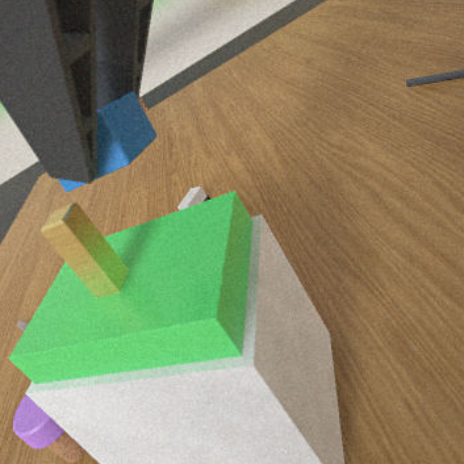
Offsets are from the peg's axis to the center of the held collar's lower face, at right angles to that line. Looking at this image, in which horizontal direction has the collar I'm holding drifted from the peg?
To the right.
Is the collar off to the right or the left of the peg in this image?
The right
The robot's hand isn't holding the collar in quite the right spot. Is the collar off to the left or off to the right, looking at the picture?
It's off to the right.
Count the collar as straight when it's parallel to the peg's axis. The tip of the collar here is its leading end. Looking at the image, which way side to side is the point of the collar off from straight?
Left
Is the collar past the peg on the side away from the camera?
Yes
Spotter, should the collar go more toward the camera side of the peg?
Yes
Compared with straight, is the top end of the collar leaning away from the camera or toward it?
Away
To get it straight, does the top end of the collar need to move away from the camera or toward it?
Toward
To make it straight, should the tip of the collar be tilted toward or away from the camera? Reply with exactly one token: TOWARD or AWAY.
AWAY
